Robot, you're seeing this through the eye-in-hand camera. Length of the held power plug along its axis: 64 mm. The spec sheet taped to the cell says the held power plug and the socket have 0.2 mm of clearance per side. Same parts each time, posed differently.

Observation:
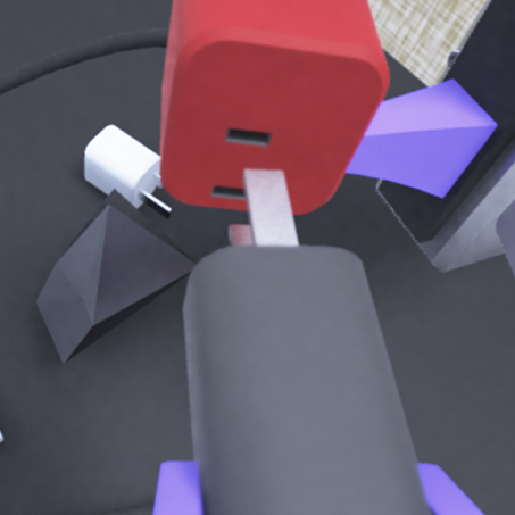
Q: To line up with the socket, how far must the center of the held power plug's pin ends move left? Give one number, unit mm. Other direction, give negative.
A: 2
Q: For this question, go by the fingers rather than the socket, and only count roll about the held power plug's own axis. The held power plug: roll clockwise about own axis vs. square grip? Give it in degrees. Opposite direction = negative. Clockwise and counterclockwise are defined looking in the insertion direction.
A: 5
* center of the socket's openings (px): [239, 166]

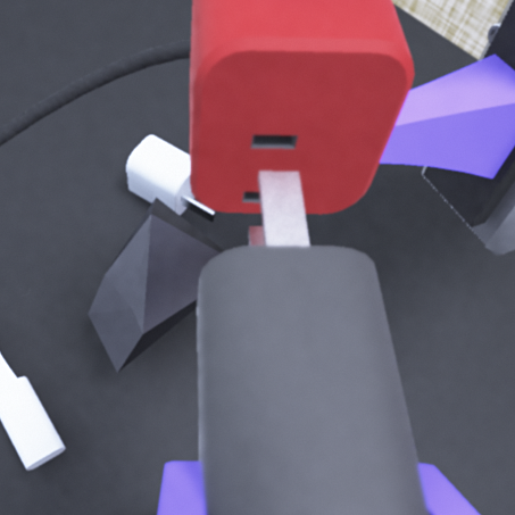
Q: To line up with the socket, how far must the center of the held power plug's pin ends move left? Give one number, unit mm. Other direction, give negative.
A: 0
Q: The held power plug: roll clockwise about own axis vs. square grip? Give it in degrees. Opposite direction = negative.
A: 0
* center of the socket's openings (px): [268, 171]

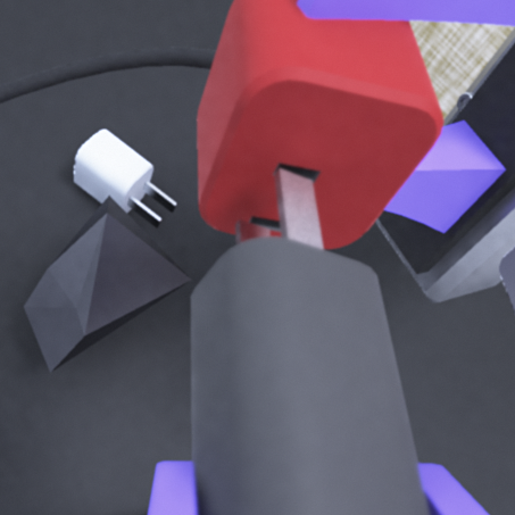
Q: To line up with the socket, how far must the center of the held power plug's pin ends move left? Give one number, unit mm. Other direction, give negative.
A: -2
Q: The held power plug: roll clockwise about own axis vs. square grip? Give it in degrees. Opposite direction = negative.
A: 24
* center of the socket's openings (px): [281, 200]

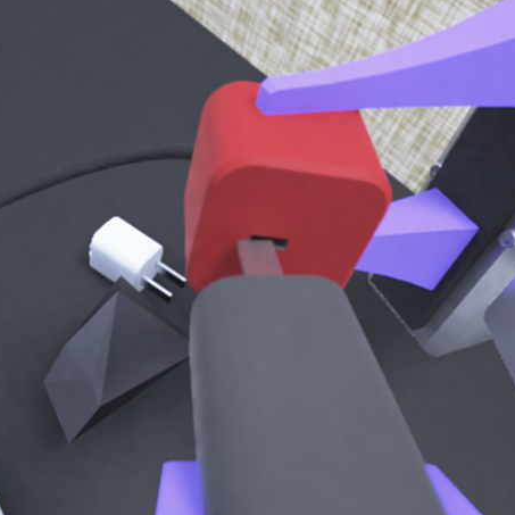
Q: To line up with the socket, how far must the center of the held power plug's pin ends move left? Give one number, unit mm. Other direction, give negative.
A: -2
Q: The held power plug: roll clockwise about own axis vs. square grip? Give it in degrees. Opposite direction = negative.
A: 0
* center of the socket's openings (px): [259, 266]

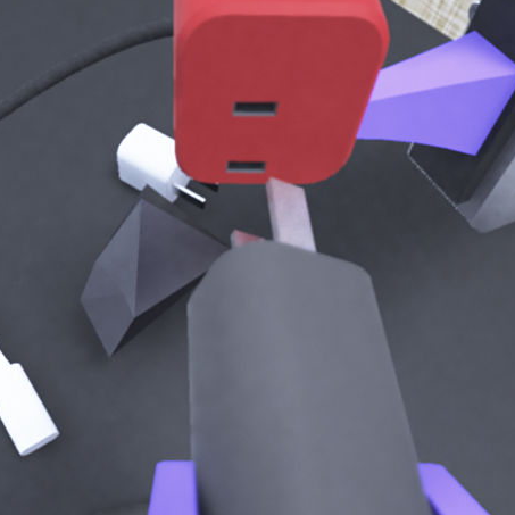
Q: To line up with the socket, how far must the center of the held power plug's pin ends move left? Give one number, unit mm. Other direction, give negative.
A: 1
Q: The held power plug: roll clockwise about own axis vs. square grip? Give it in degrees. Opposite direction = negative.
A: 22
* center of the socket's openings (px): [250, 139]
